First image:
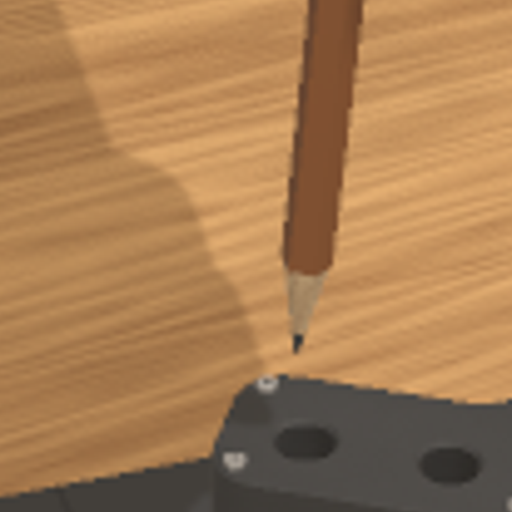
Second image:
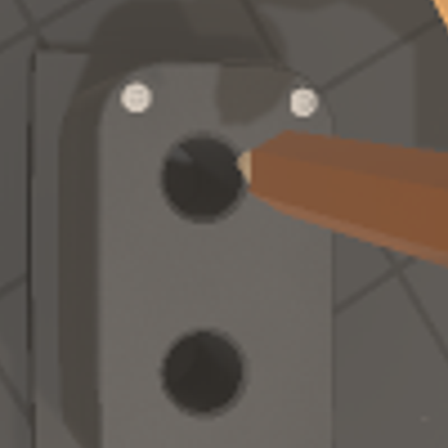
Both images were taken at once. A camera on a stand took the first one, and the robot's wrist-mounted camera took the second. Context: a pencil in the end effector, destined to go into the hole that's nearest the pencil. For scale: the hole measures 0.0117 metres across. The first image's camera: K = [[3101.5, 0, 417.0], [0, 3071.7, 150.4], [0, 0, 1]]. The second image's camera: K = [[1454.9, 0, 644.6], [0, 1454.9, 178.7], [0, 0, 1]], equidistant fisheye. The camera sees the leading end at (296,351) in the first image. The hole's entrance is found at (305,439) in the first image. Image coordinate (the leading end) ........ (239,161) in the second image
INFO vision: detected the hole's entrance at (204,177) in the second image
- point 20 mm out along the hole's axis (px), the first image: (307,356)
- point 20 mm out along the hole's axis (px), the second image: (237,177)
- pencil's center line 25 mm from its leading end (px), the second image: (295,174)
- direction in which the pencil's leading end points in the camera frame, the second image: [-0.51, -0.07, 0.86]
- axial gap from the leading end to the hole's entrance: 20.5 mm
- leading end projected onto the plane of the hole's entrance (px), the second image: (205,162)
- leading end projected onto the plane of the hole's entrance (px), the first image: (294,437)
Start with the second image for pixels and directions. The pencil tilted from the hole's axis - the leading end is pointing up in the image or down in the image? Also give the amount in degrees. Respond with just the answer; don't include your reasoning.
4° up
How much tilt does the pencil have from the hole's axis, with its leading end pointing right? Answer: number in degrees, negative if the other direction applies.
-1
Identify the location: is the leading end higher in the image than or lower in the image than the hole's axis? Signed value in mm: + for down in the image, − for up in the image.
-2.1
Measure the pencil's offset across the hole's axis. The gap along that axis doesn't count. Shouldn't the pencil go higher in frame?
No
